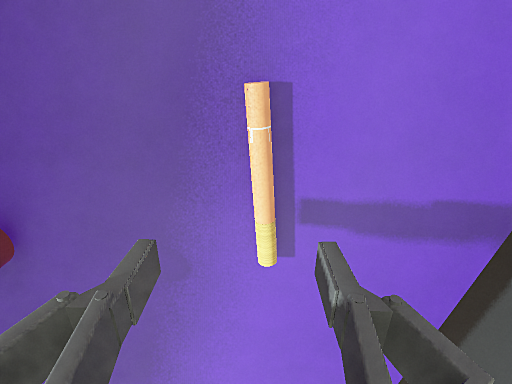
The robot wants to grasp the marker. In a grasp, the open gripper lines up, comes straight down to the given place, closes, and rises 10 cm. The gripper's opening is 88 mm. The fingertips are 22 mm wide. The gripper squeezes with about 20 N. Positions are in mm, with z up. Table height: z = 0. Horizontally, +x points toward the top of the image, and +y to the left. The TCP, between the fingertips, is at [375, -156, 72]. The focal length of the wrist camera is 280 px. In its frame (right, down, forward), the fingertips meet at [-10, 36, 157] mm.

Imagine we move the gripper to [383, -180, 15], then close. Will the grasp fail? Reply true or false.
true

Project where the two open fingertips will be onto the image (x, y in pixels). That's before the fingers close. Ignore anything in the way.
[214, 198] and [334, 200]
